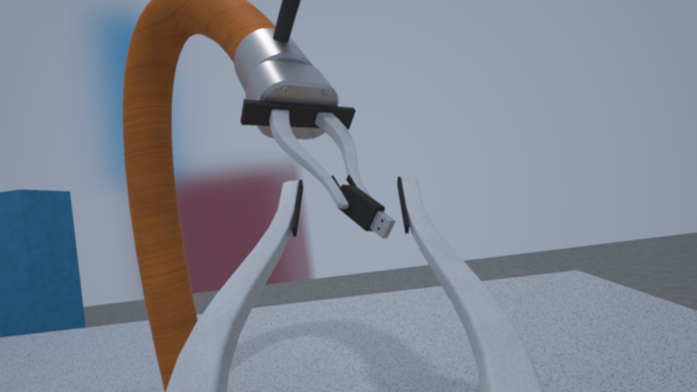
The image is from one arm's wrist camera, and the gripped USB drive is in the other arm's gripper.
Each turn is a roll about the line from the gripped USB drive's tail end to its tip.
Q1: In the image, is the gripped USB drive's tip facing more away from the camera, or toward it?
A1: Toward
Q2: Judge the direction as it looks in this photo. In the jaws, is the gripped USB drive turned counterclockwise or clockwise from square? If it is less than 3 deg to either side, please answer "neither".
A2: Clockwise
